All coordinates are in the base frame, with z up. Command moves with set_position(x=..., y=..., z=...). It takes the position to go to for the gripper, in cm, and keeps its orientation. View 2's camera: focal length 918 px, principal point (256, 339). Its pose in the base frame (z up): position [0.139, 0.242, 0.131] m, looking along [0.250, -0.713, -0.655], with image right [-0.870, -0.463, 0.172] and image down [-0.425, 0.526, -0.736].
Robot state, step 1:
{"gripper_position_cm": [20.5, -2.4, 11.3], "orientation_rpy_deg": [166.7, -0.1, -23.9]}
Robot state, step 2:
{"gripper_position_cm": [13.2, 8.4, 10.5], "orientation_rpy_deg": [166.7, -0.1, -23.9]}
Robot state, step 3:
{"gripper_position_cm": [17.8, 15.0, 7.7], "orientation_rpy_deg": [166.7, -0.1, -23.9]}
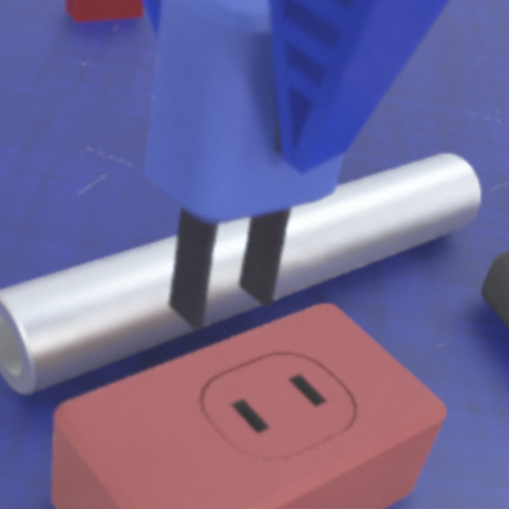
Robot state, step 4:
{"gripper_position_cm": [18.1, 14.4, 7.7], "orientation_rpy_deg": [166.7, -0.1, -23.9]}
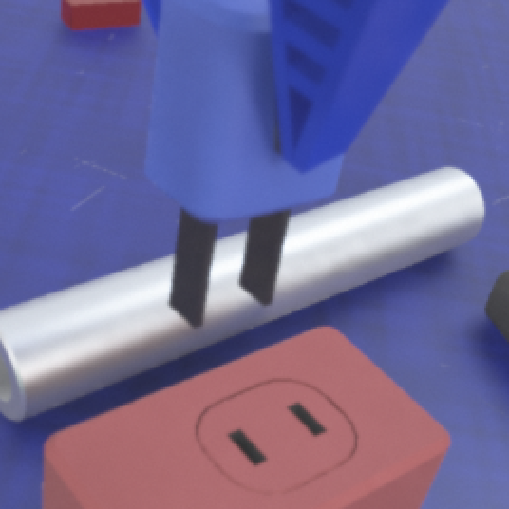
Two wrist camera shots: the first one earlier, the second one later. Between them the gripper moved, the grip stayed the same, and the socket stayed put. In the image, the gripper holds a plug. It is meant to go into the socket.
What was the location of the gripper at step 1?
[20.5, -2.4, 11.3]

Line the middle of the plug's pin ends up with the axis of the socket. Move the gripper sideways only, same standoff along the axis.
set_position(x=16.9, y=13.8, z=7.7)

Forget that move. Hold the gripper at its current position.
set_position(x=18.1, y=14.4, z=7.7)
